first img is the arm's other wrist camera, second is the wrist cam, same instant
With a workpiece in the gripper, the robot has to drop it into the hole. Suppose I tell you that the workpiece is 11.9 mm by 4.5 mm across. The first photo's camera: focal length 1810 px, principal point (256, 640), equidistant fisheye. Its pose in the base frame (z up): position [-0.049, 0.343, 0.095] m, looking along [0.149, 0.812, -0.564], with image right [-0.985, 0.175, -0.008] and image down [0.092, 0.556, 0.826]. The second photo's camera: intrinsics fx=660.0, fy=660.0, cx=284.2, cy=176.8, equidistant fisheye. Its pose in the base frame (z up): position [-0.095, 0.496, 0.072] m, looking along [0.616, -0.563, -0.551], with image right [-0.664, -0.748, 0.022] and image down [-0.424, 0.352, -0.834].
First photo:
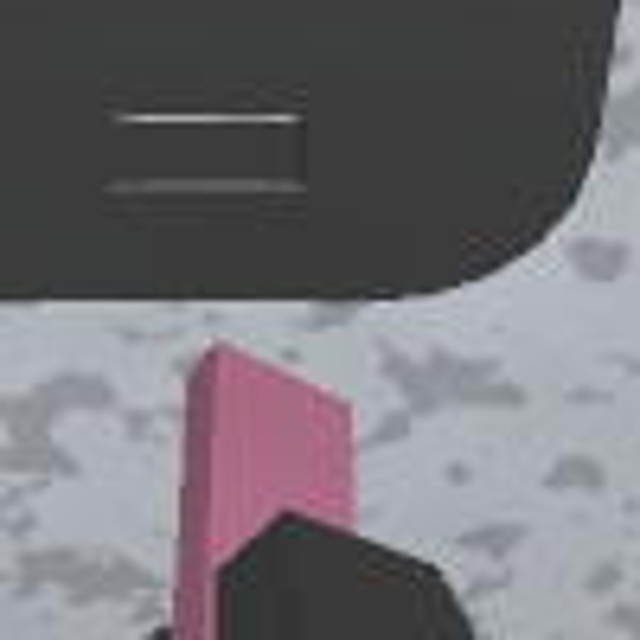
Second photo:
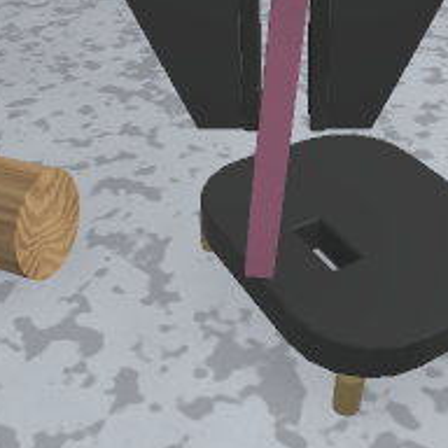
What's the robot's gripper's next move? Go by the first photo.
Swing the workpiece's rear end 6° to the far side, pivoting on its leading end. Roll it 32° counterclockwise, as seen from its rear end. Move the workpiece 5 mm left and 17 mm to the near side. Then guide it straight in.
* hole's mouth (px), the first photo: (204, 153)
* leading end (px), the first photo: (269, 390)
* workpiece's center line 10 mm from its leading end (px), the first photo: (268, 482)
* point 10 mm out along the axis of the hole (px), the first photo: (200, 247)
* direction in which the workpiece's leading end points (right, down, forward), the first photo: [0.01, -0.76, 0.65]
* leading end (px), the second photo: (259, 254)
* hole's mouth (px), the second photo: (326, 242)
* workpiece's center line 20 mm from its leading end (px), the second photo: (271, 145)
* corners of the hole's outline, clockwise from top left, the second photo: (293, 227), (319, 218), (361, 257), (333, 268)
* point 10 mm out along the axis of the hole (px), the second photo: (329, 198)
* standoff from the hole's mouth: 8 mm
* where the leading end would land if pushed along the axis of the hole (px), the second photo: (259, 289)
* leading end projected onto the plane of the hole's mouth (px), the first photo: (270, 317)
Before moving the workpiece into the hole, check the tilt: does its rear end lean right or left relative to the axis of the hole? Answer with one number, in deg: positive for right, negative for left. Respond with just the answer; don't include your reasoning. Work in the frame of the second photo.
+5
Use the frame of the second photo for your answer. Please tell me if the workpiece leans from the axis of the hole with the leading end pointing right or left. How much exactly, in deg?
5° left
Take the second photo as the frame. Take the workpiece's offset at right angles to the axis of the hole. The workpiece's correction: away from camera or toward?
Away from the camera.
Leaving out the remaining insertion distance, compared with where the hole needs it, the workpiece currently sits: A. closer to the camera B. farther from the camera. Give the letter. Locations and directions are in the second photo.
A
